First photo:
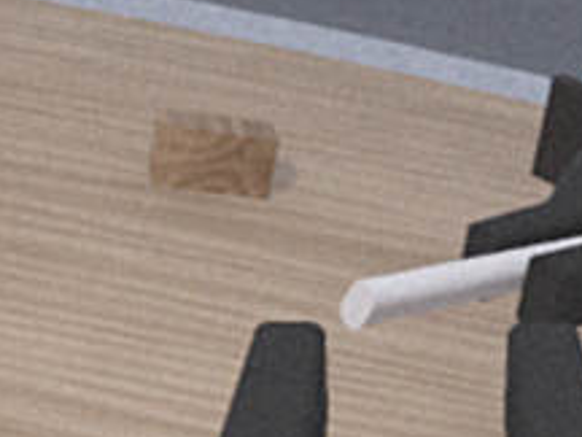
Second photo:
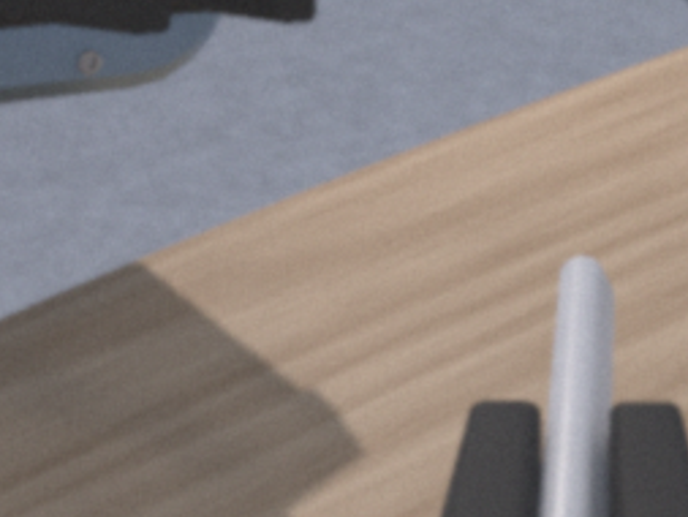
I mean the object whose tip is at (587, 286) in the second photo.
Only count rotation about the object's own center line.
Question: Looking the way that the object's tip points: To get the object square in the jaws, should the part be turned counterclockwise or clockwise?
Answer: clockwise
